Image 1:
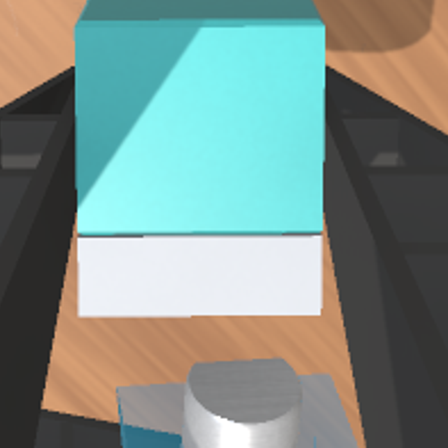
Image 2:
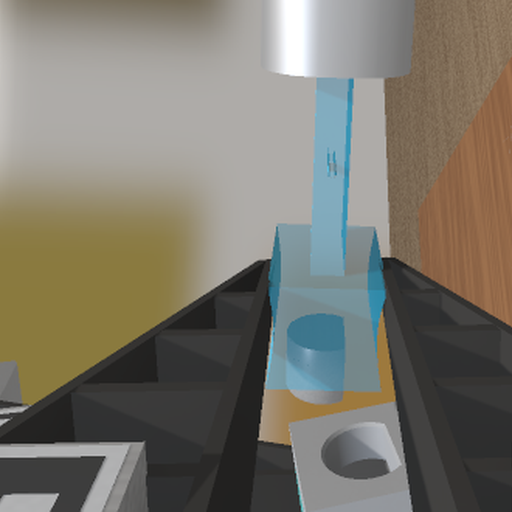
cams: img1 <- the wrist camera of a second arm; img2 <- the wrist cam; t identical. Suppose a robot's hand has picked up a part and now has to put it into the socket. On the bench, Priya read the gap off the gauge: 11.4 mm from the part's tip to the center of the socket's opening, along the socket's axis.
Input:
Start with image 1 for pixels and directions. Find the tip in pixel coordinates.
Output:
x=244, y=382
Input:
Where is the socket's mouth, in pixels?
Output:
x=200, y=259
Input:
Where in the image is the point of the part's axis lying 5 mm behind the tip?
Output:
x=241, y=420
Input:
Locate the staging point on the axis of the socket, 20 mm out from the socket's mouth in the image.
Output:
x=200, y=424
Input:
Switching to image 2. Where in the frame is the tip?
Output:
x=321, y=383
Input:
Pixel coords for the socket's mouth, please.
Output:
x=364, y=449
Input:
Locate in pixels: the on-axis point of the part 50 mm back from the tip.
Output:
x=332, y=112
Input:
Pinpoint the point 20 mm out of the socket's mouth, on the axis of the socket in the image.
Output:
x=352, y=346
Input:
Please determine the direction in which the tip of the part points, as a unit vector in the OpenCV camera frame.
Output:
[-0.04, 0.97, 0.26]
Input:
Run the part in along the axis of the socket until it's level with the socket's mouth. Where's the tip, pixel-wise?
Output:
x=329, y=439
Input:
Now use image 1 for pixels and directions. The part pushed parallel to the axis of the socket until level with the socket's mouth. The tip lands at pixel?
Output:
x=245, y=283
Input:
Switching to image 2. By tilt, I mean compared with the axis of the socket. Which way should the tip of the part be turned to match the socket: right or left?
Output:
Right
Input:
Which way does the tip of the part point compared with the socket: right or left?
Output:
Left
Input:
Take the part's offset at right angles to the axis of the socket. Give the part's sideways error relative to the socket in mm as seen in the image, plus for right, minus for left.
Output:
-6.2 mm
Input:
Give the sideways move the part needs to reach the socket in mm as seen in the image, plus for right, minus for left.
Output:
+6.2 mm
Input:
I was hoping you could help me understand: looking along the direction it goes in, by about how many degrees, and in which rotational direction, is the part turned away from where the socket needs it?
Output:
9° clockwise
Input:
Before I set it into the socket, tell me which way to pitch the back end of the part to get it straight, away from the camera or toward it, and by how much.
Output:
Away from the camera by 3°
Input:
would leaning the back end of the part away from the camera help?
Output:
yes
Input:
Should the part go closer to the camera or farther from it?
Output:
Closer
